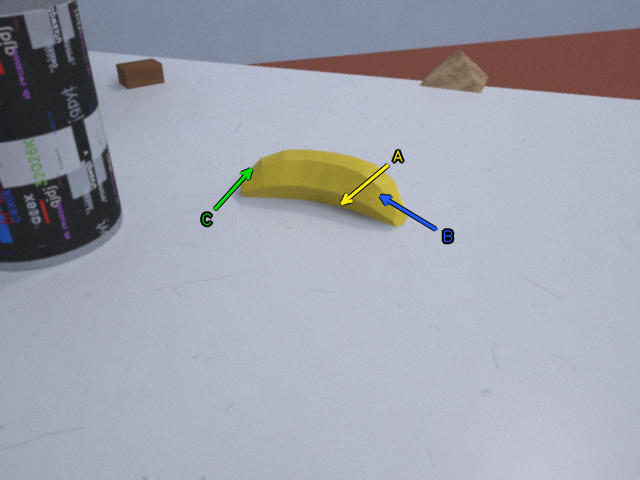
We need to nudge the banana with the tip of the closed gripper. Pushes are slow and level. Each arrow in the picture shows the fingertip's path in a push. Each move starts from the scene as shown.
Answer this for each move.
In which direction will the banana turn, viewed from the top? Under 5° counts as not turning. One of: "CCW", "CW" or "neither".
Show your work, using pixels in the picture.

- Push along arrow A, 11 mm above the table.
Center of mass: (325, 181)
Path: (387, 165) to (342, 202)
Looking along the push, its line passes 19 mm left of the center of mass.
Pushing on the left turns it clockwise.
Answer: CW

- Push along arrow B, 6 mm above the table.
Center of mass: (325, 181)
Path: (435, 229) to (381, 196)
Looking along the push, its line passes 20 mm right of the center of mass.
Pushing on the right turns it counterclockwise.
Answer: CCW
